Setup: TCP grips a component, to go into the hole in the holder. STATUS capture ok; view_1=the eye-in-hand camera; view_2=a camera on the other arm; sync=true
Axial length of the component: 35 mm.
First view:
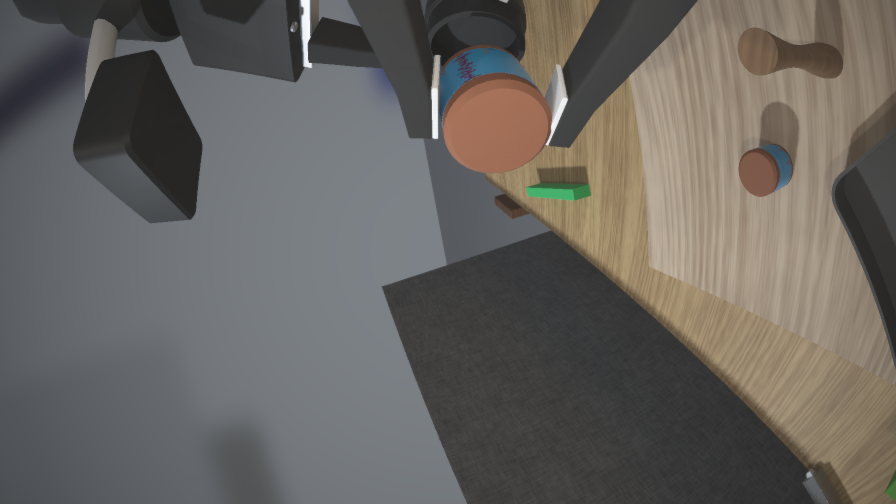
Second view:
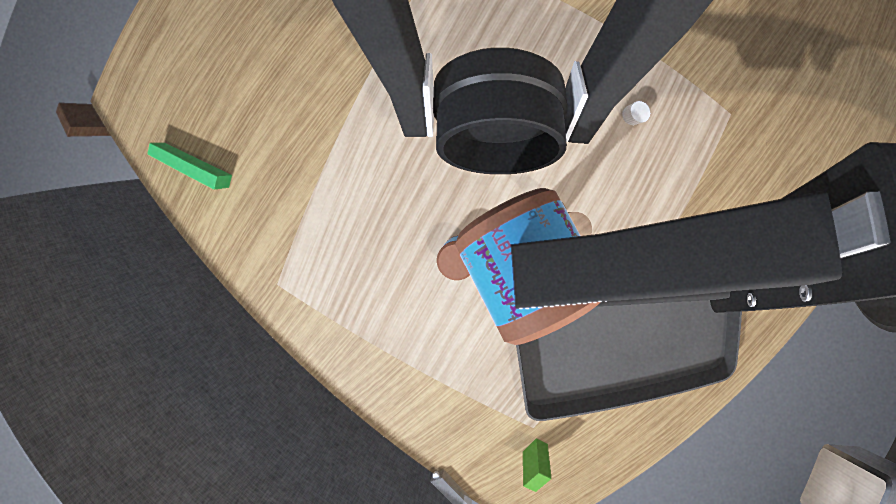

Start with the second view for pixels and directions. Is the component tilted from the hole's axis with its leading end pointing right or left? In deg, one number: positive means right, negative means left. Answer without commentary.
-27
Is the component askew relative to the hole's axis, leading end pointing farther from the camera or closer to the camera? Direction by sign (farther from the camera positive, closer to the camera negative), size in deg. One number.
-4
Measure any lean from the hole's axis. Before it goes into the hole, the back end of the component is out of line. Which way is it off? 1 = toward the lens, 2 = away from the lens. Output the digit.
2
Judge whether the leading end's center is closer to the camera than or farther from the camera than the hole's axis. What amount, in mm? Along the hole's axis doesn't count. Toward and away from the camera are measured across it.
farther, 2.1 mm
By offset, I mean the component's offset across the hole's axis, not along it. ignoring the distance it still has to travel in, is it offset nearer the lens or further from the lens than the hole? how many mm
further from the lens, 2.1 mm
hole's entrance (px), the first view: [475, 48]
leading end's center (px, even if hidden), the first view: [481, 85]
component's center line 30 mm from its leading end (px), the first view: [497, 124]
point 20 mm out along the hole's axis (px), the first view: [475, 85]
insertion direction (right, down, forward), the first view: [0.04, -0.97, 0.24]
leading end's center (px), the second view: [503, 213]
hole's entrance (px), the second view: [501, 151]
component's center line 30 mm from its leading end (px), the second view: [549, 303]
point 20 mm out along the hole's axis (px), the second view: [502, 213]
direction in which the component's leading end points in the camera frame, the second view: [-0.45, -0.88, 0.15]
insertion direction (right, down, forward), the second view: [0.02, -0.99, 0.17]
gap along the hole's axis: 19.5 mm
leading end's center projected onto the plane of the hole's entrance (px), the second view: [501, 154]
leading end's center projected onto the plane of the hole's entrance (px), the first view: [480, 49]
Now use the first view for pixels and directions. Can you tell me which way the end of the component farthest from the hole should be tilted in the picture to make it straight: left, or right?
Left
